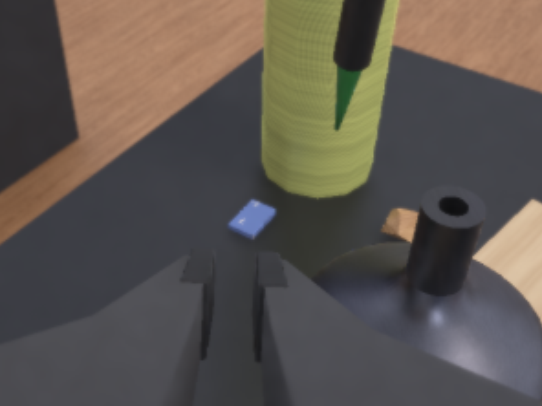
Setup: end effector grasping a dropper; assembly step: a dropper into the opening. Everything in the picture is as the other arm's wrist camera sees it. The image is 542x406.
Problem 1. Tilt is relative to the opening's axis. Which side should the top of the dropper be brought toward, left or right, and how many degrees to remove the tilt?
Left, 5°
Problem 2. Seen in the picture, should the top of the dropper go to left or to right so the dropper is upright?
left
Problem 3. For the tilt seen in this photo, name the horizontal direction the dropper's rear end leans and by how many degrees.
Right, 5°
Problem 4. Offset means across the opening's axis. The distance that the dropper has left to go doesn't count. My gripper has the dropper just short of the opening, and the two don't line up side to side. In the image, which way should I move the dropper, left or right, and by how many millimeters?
Right, 26.0 mm
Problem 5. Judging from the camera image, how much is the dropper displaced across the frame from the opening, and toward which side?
26.0 mm toward the left
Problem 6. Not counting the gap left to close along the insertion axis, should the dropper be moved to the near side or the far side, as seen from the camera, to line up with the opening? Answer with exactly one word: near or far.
near
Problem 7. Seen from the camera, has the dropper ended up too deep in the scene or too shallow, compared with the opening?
Too deep
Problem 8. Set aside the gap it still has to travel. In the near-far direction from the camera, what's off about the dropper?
It's too far from the camera.
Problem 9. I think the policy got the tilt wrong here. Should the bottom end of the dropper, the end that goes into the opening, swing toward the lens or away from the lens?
toward
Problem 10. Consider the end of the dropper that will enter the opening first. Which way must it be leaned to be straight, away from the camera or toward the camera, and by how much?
Toward the camera, 9°
